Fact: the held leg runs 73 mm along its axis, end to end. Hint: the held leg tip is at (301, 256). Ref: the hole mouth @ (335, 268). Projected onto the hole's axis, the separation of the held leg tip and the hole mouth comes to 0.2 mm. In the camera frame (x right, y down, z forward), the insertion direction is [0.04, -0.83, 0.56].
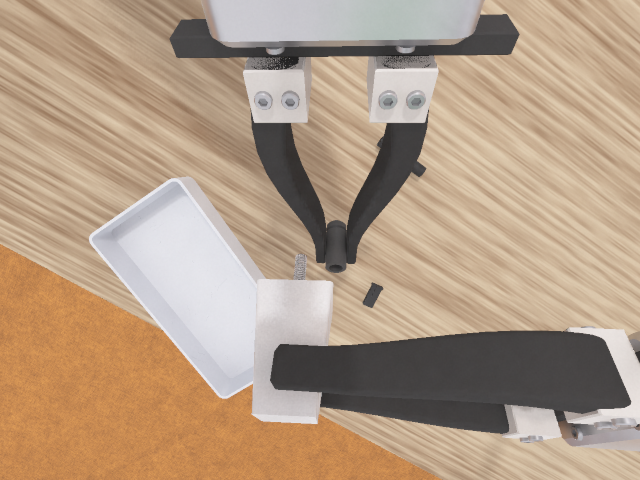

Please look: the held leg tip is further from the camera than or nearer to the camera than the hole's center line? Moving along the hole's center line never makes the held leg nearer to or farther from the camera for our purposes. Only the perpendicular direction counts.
nearer

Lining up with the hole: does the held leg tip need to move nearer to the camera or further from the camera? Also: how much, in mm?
further, 10.5 mm

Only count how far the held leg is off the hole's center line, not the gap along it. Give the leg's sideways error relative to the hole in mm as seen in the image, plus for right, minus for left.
-18.1 mm

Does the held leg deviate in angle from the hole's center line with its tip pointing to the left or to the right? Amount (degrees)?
right, 0.2 degrees
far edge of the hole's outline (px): (335, 271)
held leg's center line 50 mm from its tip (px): (292, 357)
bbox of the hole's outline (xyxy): [328, 264, 342, 271]
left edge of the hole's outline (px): (328, 267)
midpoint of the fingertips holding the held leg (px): (279, 376)
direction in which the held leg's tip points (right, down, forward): [0.05, -0.82, 0.57]
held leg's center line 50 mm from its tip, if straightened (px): (292, 357)
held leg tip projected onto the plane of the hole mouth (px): (301, 256)
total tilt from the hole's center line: 0.4 degrees
